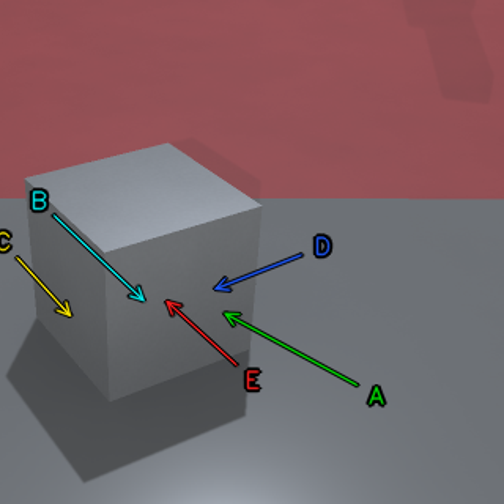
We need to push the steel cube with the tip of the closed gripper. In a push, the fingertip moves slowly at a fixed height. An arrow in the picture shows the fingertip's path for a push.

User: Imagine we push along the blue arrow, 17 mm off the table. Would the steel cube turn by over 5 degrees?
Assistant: Yes

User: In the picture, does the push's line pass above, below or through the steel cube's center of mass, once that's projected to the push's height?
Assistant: Below it

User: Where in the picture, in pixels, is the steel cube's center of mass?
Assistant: [140, 265]

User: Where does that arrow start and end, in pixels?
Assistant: From [301, 255] to [215, 288]
